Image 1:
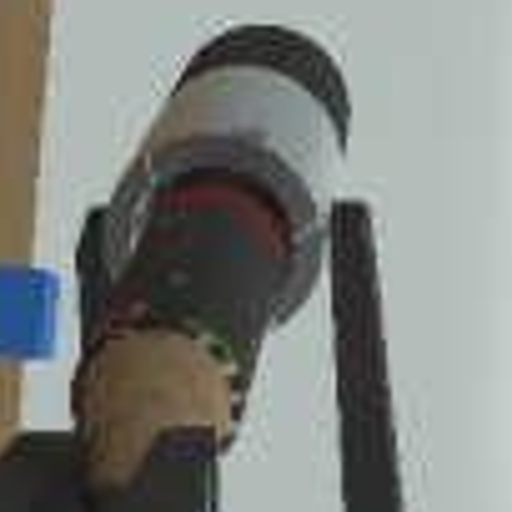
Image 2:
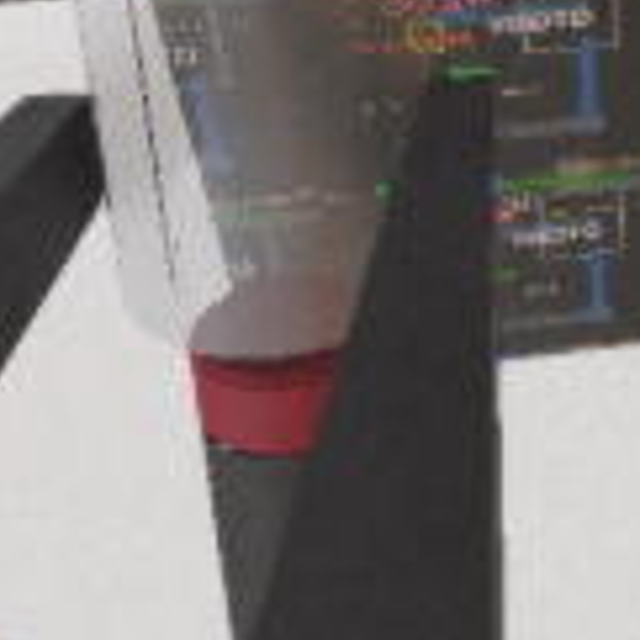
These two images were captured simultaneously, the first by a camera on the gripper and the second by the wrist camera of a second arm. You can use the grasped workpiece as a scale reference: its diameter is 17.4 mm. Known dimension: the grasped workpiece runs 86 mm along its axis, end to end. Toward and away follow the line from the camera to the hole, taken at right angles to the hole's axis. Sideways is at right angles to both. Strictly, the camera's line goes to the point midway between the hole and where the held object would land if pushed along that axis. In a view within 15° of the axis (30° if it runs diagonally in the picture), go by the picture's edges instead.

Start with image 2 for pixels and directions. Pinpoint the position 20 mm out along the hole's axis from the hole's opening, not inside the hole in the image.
(306,440)

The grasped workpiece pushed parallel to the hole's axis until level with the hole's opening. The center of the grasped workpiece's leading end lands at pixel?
(276,255)

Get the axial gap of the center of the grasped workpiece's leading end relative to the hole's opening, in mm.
7.3

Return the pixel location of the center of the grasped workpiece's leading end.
(285,322)

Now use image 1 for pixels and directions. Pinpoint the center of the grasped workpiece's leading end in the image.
(212,251)

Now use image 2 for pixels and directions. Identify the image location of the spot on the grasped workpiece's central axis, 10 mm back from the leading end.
(296,411)

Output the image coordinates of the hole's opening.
(284,260)

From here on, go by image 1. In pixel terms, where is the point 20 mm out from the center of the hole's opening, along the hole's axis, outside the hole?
(194,291)

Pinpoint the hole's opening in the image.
(213,242)

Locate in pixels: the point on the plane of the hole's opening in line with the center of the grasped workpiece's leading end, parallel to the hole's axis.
(219,235)

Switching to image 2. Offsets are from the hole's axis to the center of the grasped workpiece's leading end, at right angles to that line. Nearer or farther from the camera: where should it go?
nearer

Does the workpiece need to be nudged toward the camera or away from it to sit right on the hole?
Toward it
